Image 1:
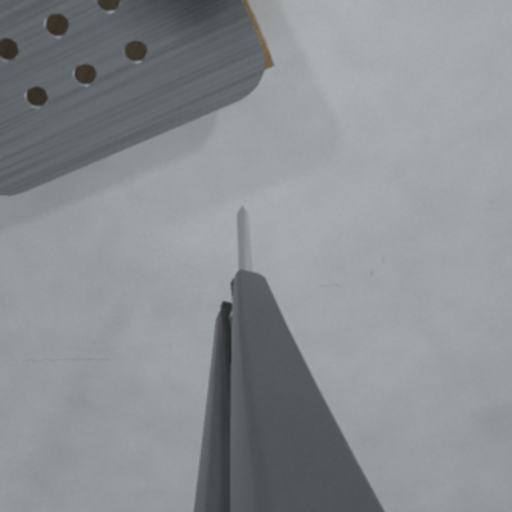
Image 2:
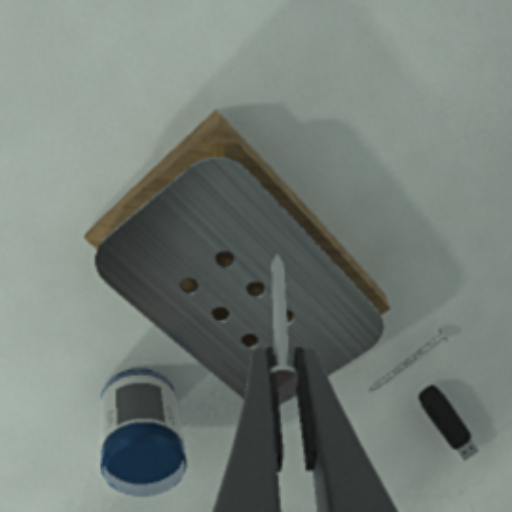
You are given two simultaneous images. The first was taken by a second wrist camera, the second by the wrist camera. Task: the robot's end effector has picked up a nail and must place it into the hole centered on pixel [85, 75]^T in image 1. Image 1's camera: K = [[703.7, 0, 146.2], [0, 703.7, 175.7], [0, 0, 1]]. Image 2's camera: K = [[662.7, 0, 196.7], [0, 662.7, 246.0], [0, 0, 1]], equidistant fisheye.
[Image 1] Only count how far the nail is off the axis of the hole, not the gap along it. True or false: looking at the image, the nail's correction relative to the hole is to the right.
False
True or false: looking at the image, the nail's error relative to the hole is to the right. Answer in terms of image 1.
True
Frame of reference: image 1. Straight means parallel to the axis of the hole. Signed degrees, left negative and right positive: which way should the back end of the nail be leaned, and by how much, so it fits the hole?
+4°
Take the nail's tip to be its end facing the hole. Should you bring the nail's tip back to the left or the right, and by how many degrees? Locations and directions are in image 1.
The left, 4°
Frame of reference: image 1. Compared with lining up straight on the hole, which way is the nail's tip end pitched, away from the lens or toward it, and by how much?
Away from the lens, 3°
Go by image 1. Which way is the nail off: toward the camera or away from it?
Away from the camera, 10.9 mm.
